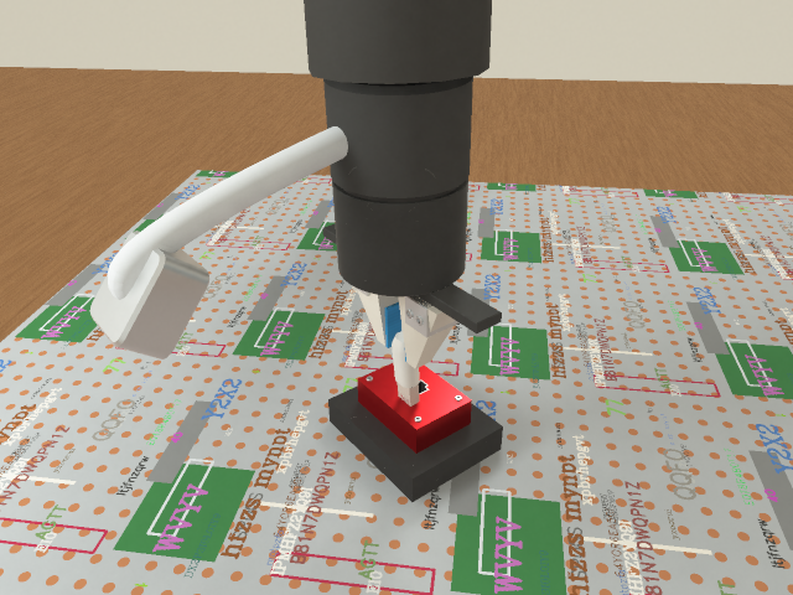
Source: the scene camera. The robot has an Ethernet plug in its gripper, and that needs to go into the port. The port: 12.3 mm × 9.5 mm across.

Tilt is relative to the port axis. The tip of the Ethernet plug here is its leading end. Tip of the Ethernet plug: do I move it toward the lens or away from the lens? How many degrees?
Toward the lens, 5°
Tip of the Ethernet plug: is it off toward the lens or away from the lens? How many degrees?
Away from the lens, 5°
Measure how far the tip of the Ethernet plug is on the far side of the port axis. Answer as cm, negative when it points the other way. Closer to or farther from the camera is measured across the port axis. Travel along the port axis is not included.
-1.24
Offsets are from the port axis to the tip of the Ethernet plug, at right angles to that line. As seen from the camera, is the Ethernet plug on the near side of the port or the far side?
near
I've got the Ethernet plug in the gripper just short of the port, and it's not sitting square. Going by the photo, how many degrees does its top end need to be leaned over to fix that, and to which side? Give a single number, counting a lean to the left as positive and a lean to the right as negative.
-4°
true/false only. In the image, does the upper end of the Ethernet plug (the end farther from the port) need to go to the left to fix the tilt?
false
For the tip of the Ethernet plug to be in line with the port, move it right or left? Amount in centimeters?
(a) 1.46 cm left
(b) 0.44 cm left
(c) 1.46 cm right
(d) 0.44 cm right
d
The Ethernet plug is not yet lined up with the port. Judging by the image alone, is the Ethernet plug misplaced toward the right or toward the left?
Toward the left
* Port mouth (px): (416, 386)
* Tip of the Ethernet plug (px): (409, 399)
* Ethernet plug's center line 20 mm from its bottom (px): (406, 373)
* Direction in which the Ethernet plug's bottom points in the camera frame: [0.07, 0.81, 0.58]
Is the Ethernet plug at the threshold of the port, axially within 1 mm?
Yes
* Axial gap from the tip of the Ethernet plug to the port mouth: 0.06 cm
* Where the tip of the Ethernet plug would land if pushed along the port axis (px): (409, 399)
